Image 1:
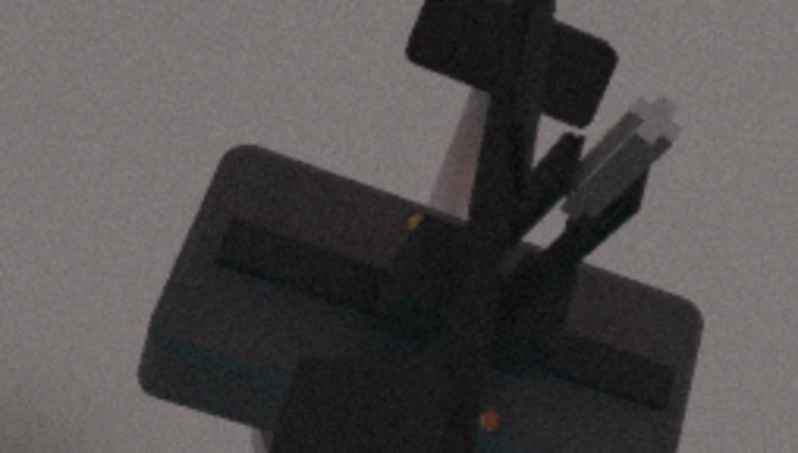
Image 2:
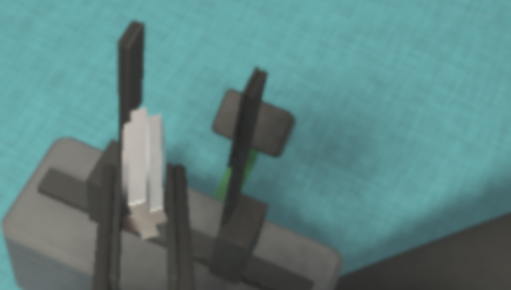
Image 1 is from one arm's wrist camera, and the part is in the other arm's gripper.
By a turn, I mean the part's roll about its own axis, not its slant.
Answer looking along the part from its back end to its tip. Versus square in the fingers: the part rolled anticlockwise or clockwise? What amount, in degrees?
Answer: Anticlockwise, 19°
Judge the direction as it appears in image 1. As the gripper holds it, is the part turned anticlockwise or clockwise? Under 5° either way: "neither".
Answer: Clockwise
